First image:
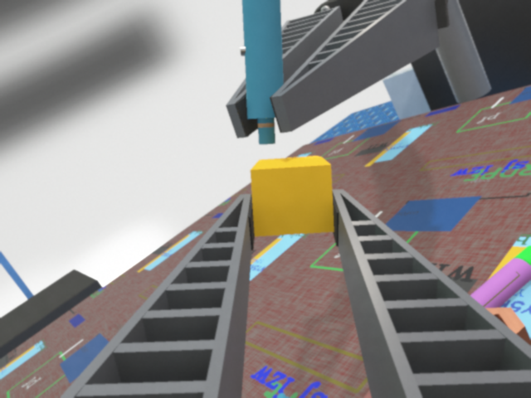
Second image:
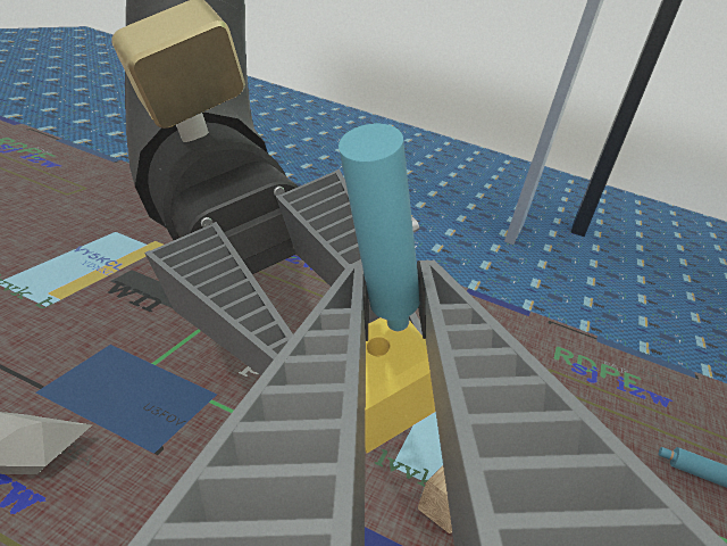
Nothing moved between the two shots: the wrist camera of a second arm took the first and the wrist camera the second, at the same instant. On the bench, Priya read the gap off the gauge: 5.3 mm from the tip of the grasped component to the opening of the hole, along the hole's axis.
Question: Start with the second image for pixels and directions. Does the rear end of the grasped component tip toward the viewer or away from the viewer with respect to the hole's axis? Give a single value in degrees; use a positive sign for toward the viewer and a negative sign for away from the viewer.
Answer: -2
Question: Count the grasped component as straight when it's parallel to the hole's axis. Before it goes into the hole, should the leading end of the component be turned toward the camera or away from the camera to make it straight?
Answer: away
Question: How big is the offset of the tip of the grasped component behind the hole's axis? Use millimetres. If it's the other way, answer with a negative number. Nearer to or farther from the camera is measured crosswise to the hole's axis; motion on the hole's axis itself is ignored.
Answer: 3
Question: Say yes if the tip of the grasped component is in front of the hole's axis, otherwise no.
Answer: No
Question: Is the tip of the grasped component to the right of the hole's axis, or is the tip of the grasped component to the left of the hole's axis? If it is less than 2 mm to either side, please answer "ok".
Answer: Right
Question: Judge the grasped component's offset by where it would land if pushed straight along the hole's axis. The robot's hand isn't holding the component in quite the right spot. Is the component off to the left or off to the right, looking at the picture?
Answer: It's off to the right.
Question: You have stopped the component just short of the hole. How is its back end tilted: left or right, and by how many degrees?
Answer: Left, 3°
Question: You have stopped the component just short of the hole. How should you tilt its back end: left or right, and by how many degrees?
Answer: Right, 3°
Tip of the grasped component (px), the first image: (267, 144)
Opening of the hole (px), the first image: (286, 158)
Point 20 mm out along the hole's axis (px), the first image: (283, 98)
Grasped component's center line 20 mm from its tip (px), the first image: (264, 82)
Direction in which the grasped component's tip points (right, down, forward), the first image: [0.04, 0.98, 0.17]
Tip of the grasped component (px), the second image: (398, 322)
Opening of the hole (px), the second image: (378, 345)
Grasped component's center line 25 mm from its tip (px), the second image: (387, 253)
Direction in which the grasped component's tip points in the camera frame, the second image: [0.14, 0.69, 0.71]
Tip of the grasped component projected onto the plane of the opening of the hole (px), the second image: (399, 335)
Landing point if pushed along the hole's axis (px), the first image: (268, 159)
